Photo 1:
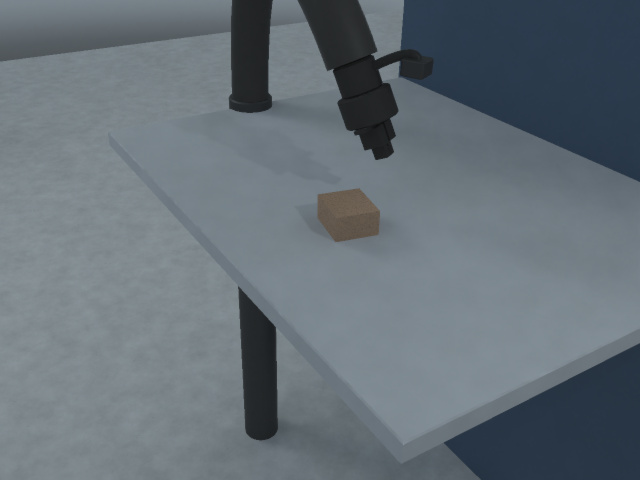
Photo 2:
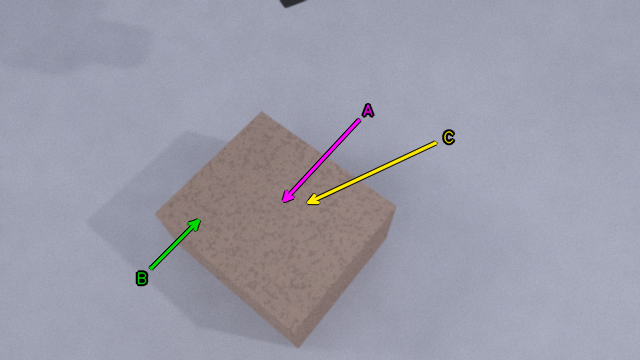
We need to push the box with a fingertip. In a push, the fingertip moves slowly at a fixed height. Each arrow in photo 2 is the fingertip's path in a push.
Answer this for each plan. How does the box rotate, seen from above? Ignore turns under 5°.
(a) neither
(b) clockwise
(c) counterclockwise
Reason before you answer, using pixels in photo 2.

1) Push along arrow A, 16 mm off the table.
Center of mass: [279, 227]
Path: [358, 120] to [284, 200]
Looking along the push, its line passes 8 mm right of the center of mass.
Pushing on the right turns it counterclockwise.
Answer: c
